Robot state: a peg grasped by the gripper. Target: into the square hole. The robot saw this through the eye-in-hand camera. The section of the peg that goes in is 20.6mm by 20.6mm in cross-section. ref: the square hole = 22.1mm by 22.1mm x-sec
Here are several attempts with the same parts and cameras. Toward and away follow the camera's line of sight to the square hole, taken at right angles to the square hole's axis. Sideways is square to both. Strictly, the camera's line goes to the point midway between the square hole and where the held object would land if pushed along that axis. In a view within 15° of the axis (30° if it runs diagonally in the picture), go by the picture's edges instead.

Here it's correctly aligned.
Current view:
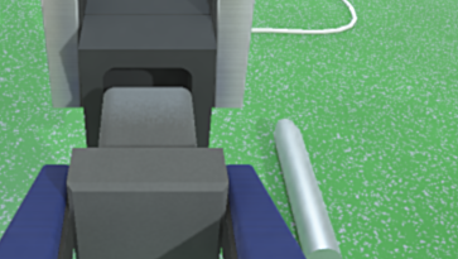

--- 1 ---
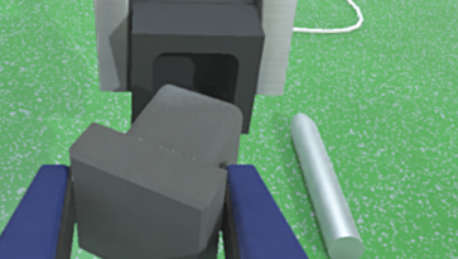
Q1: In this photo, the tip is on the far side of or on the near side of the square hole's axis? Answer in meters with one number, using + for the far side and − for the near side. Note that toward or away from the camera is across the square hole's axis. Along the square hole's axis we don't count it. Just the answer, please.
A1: 0.0004

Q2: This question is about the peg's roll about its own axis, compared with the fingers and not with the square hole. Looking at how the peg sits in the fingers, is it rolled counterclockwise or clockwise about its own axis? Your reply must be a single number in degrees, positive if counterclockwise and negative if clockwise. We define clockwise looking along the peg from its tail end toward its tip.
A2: 0
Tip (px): (198, 128)

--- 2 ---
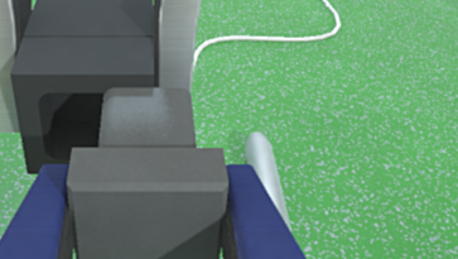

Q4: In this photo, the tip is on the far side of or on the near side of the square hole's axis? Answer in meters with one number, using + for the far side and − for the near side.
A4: -0.0035

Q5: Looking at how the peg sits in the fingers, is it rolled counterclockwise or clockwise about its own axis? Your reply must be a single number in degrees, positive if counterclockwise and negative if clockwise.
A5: 0
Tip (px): (147, 120)

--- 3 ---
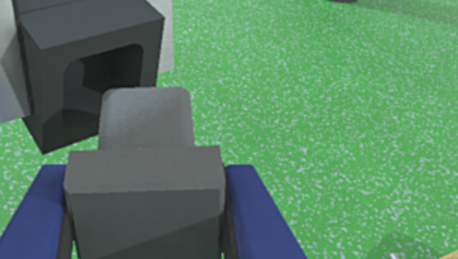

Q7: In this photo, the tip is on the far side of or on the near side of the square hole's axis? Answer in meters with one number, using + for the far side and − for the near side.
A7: 0.0055

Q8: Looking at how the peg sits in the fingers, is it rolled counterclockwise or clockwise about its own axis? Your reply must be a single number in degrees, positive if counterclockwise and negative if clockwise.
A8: 3
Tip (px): (147, 120)
